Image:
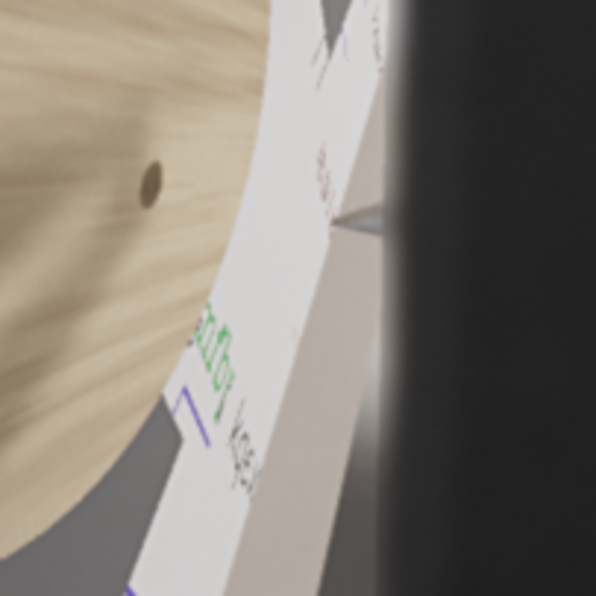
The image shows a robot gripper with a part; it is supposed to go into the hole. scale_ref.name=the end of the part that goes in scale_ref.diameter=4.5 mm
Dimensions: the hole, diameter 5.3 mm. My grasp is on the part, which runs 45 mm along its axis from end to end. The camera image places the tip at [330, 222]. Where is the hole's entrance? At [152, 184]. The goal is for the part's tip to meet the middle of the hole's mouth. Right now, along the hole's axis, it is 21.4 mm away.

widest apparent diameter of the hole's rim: 50 px
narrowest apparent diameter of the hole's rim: 21 px
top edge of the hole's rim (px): [157, 160]
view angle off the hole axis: 65°
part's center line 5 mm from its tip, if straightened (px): [377, 226]
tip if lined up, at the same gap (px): [340, 201]
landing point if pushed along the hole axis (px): [133, 205]
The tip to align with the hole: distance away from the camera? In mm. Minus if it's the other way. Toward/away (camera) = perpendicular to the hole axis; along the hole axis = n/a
3
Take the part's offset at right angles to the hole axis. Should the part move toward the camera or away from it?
away
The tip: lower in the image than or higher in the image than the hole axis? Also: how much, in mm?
lower, 2 mm
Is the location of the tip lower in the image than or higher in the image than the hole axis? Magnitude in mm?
lower, 2 mm
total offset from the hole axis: 4 mm
